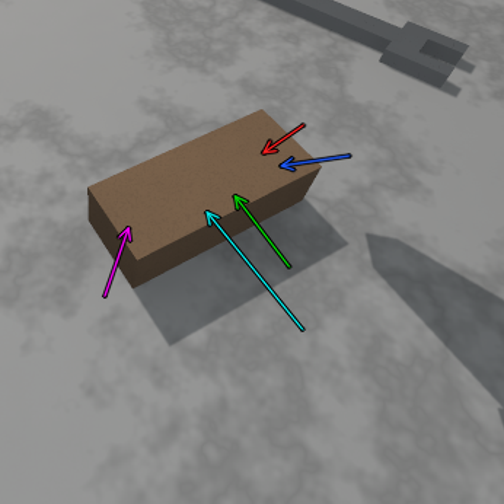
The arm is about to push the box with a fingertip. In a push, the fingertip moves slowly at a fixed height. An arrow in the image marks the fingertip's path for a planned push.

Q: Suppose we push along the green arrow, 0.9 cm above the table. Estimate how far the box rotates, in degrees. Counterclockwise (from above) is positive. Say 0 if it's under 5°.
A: 28
